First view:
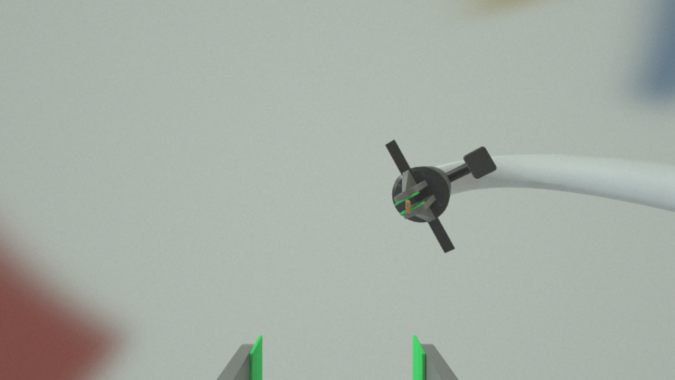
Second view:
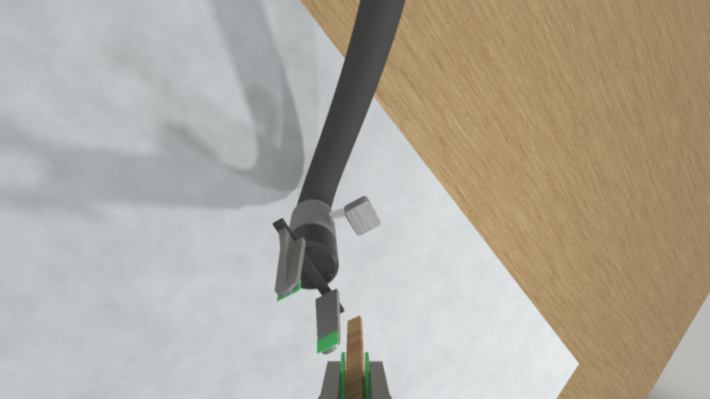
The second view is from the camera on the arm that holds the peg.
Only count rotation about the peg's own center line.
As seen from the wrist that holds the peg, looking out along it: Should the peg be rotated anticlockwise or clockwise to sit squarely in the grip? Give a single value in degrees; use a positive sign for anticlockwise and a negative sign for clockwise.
-26
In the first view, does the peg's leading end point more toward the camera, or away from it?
Toward
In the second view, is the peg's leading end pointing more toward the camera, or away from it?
Away
